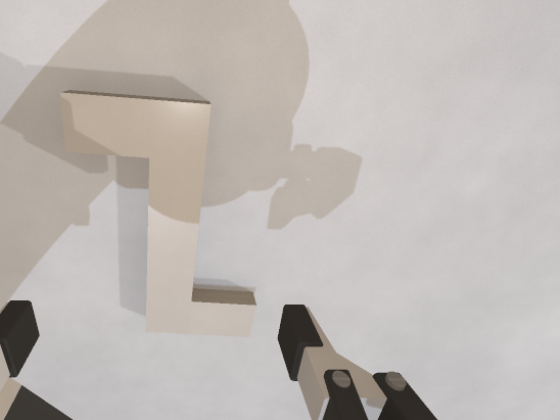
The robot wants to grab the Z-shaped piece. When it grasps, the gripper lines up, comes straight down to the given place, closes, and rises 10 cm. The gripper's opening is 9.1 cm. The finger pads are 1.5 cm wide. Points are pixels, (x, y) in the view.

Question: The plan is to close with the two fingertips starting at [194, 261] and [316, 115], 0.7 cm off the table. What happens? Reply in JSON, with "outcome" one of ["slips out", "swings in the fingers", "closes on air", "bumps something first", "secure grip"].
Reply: {"outcome": "bumps something first"}
